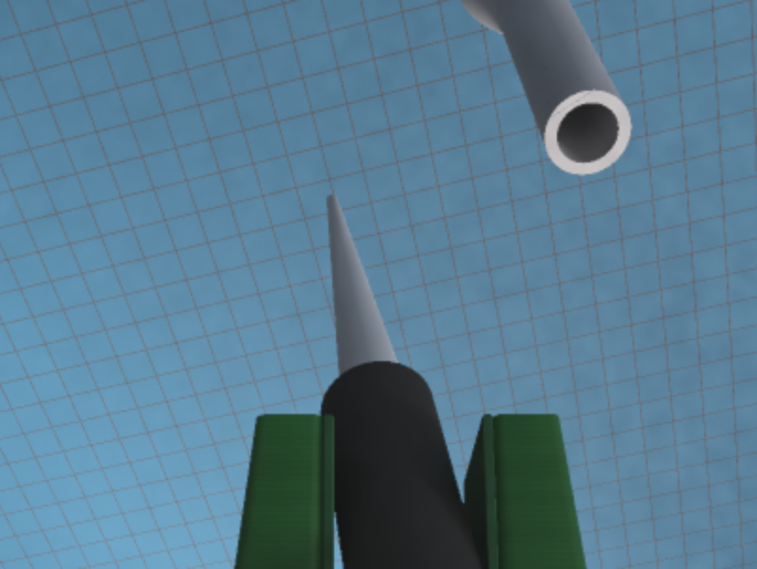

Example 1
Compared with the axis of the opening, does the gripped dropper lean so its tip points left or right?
Left

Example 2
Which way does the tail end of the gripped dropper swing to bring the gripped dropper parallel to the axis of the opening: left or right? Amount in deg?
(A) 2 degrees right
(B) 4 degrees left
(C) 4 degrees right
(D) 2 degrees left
B

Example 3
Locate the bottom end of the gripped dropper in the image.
[331, 199]

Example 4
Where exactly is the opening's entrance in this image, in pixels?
[587, 133]

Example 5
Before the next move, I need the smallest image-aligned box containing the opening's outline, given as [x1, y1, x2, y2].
[556, 102, 618, 162]

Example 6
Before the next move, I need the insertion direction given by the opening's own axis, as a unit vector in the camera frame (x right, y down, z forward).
[-0.01, -0.64, 0.77]

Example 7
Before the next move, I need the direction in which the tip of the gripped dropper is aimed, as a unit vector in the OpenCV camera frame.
[-0.08, -0.63, 0.77]

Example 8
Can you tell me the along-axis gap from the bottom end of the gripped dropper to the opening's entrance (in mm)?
7.3

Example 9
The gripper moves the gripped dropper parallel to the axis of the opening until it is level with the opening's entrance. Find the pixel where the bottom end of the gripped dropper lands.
[330, 172]

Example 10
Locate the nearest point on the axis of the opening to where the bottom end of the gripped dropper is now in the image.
[599, 159]
